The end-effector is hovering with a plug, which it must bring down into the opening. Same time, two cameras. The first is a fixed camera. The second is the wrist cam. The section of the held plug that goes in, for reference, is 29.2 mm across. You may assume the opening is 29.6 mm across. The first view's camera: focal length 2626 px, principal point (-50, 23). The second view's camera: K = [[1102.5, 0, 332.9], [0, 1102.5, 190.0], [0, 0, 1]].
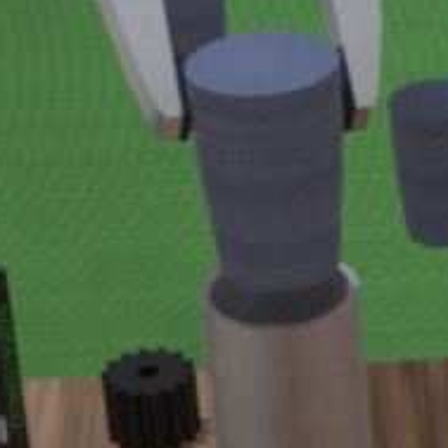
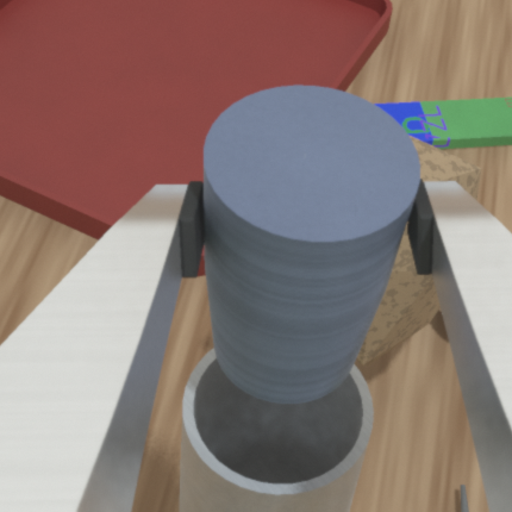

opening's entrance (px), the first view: (279, 289)
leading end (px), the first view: (280, 262)
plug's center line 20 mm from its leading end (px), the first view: (272, 175)
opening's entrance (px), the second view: (278, 406)
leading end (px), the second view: (285, 342)
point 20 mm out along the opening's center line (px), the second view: (289, 339)
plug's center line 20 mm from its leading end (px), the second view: (296, 268)
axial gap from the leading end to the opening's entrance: 9.9 mm
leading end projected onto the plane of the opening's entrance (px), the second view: (280, 374)
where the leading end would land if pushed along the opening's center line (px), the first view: (283, 305)

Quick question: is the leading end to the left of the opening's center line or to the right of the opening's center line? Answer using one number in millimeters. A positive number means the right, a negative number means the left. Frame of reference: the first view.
0.7

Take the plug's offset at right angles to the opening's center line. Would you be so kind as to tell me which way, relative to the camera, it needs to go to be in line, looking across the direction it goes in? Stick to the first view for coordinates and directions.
Away from the camera
